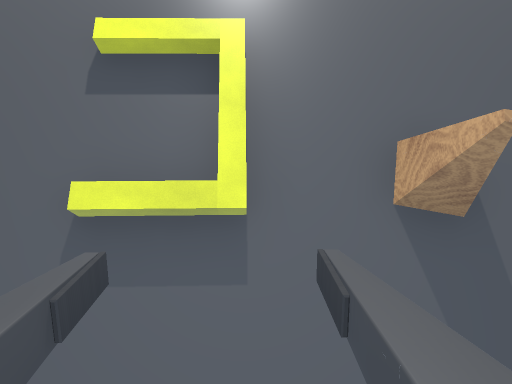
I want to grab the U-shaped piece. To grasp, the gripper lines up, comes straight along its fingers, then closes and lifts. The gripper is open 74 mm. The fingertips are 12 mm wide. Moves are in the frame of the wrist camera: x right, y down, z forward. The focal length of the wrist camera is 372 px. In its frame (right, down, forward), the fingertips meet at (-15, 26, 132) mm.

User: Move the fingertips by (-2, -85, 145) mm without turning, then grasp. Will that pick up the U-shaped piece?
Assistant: Yes

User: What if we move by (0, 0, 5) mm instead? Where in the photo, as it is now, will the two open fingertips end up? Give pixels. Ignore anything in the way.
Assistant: (113, 265) and (314, 262)

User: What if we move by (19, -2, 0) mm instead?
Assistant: (161, 261) and (369, 258)
